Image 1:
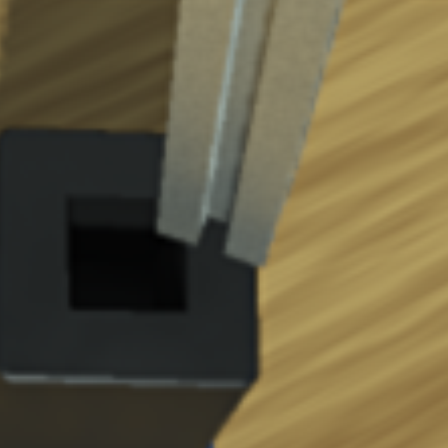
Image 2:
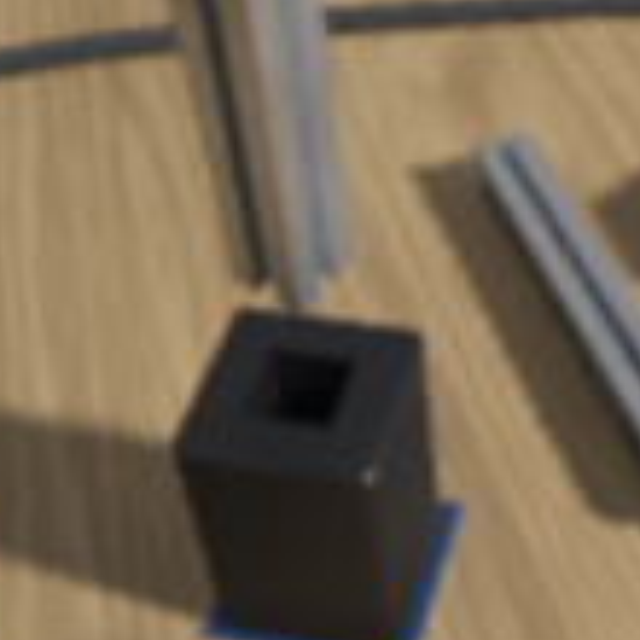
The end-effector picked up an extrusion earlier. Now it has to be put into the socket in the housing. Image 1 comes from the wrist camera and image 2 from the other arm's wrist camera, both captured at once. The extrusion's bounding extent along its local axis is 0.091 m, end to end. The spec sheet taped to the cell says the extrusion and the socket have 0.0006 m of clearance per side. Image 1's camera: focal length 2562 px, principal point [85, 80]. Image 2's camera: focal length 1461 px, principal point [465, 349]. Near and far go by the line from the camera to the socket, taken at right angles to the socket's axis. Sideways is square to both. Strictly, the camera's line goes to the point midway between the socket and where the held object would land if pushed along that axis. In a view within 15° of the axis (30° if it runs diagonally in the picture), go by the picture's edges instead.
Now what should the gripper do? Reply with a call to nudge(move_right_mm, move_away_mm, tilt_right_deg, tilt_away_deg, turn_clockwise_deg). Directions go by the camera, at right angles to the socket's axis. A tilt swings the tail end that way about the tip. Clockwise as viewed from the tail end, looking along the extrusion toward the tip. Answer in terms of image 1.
nudge(-5.9, -4.7, 5, 7, -19)
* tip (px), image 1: [228, 198]
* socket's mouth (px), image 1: [127, 253]
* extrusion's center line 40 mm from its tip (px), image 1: [256, 52]
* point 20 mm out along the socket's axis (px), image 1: [160, 180]
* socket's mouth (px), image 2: [299, 387]
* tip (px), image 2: [292, 270]
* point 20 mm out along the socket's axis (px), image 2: [275, 263]
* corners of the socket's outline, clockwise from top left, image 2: [270, 347], [358, 360], [330, 429], [239, 415]
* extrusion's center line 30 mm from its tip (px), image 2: [259, 81]
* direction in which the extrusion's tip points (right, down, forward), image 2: [0.01, 0.58, 0.81]
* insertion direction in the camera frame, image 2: [0.05, 0.69, 0.72]
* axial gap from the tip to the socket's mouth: 11.9 mm
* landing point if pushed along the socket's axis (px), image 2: [305, 341]
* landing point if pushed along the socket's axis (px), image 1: [205, 240]
